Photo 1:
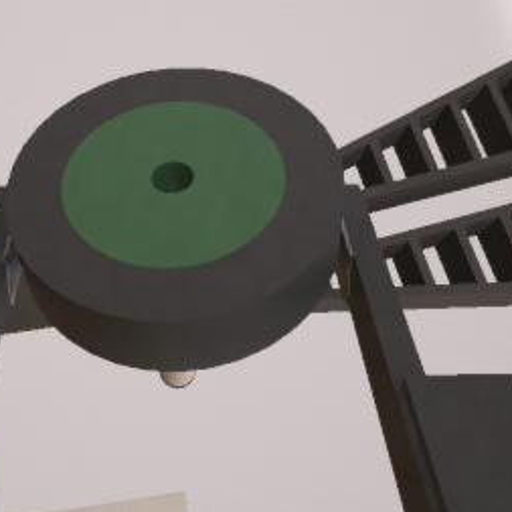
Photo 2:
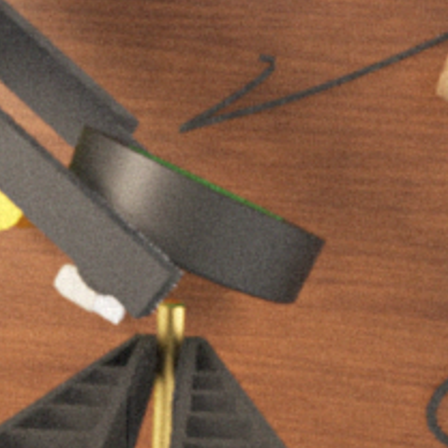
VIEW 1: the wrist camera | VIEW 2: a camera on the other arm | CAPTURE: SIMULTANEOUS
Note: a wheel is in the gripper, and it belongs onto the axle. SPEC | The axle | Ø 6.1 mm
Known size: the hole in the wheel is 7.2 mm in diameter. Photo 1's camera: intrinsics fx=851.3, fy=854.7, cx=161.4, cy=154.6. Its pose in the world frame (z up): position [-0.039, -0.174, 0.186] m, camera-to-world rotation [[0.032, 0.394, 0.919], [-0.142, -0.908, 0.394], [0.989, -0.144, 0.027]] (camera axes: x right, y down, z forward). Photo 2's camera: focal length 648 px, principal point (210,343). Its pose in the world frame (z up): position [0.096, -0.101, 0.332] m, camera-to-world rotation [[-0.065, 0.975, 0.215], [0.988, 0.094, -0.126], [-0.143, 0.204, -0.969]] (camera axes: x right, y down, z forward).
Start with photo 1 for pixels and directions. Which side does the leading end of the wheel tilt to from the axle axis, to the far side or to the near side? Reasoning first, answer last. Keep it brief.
Leading end at (179,233)
10 mm back along its center line: (174,196)
If it were straight, that would be at (180,214)
The difference has a component of 19.4 px to the far side
At about 5.6 px/mm, that's 19.4 / 5.6 = 3.5 mm
Its back end leans asin(3.5 / 10) = 20° that way, so its leading end points to the near side
Answer: near side

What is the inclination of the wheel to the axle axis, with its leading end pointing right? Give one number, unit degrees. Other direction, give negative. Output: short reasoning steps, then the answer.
Leading end at (179,233)
10 mm back along its center line: (174,196)
If it were straight, that would be at (180,214)
The difference has a component of 7.0 px left
At about 5.93 px/mm, that's 7.0 / 5.93 = 1.2 mm
Its back end leans asin(1.2 / 10) = 7° that way, so its leading end points right
Answer: +7

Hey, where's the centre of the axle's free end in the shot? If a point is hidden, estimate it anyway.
(188,255)

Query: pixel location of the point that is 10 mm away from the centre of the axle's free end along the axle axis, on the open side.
(189,239)

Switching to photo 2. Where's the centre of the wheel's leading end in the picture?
(179,247)

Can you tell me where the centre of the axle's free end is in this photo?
(172,301)

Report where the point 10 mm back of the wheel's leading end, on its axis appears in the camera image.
(198,204)

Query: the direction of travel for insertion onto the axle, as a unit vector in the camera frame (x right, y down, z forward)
[-0.06, 0.97, 0.25]

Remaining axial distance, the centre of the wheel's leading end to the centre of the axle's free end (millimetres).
11.9 mm

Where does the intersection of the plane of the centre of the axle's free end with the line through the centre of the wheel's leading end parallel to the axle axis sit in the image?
(177,300)

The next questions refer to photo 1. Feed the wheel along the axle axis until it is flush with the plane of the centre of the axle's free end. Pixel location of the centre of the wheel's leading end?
(178,253)

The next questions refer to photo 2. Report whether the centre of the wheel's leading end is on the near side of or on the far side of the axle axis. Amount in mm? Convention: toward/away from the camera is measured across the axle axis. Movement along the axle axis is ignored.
far side, 1.6 mm

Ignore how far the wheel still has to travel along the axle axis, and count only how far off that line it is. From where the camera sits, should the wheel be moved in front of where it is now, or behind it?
in front

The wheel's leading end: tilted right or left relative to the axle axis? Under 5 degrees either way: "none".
left

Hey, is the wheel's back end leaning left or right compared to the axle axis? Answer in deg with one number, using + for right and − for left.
+21
